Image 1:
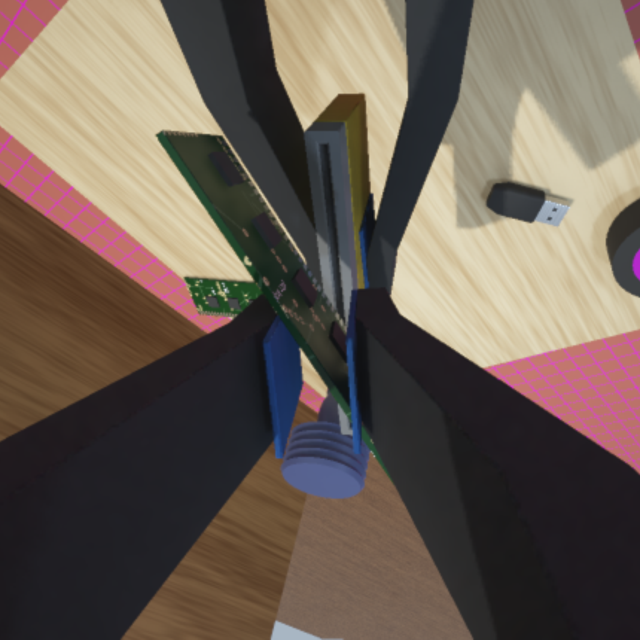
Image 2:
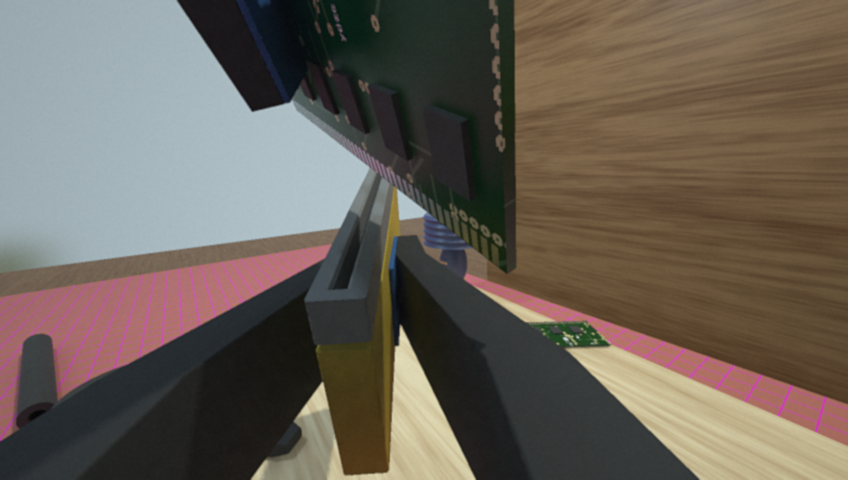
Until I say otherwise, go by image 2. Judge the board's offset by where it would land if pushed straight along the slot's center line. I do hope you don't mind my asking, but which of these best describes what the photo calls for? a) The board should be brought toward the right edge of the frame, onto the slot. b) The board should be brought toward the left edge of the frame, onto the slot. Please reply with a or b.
a

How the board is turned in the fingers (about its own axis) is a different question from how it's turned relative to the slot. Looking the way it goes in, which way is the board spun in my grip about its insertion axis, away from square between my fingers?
Counterclockwise

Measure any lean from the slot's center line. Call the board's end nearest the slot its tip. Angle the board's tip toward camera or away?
toward

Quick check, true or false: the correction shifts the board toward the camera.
False

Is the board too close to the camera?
Yes.

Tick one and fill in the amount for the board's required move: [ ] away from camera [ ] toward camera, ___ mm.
Away from camera, 9 mm

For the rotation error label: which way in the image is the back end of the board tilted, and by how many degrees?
Left, 12°

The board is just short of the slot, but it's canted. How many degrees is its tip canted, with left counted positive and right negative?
-12°

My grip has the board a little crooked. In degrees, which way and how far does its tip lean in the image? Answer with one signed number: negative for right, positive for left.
-12°

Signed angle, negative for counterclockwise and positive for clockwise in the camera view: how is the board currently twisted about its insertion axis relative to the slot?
-29°

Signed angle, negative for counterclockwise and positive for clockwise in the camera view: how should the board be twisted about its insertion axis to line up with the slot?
29°

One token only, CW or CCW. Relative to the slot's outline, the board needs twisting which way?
CW
